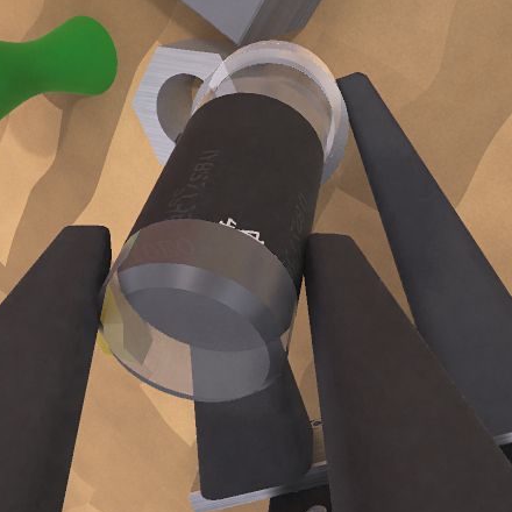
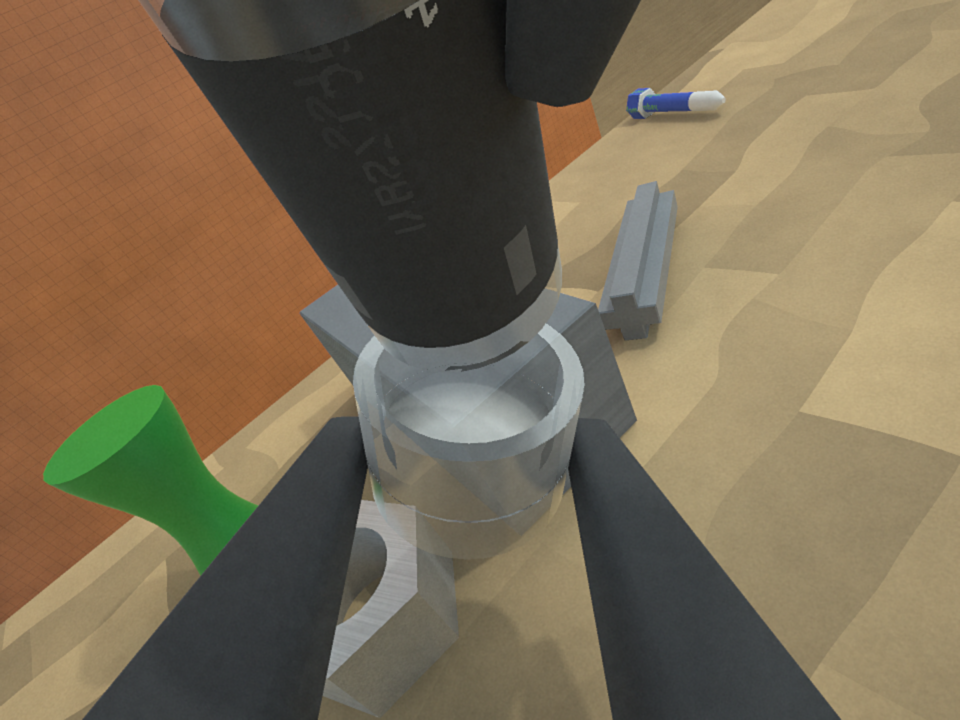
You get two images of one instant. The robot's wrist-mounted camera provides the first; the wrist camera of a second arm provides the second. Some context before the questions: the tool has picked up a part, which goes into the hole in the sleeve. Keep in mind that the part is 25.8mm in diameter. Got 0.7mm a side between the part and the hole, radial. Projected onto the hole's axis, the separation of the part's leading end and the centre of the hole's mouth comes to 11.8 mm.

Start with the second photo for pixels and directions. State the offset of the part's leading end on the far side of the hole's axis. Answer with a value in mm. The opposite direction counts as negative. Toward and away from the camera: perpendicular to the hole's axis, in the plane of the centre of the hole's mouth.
1.9

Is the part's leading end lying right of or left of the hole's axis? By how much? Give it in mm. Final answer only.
0.5 mm left

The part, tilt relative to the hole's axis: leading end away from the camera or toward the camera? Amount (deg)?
17° away

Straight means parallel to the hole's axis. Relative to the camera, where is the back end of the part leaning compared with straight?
Toward the camera

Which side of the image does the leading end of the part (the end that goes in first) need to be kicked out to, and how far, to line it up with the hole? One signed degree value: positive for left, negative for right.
14°

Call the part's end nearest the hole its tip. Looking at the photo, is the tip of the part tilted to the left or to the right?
To the right.

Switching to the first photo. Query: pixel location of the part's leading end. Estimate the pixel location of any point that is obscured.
(259,133)

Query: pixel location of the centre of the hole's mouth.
(268,129)

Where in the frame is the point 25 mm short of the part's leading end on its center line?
(230,218)

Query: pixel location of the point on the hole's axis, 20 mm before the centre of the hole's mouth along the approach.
(263,152)

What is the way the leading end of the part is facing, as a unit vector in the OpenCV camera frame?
[0.22, -0.58, 0.78]

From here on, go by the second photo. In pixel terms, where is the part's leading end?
(465,294)

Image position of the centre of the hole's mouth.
(469,369)

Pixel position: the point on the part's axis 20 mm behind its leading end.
(418,176)

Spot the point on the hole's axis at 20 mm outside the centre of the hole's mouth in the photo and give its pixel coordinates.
(470,247)

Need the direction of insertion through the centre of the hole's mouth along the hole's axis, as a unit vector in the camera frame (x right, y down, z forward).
[-0.02, 0.75, 0.67]

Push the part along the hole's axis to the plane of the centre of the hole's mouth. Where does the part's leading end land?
(465,361)

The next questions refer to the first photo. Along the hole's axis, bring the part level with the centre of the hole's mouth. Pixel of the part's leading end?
(262,121)

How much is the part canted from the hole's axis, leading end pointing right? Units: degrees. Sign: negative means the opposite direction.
7

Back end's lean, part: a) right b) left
b

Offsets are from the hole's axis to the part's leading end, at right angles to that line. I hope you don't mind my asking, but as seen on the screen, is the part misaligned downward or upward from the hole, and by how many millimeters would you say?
Upward, 1.6 mm

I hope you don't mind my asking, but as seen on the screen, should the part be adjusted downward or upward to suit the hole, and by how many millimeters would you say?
Downward, 1.6 mm
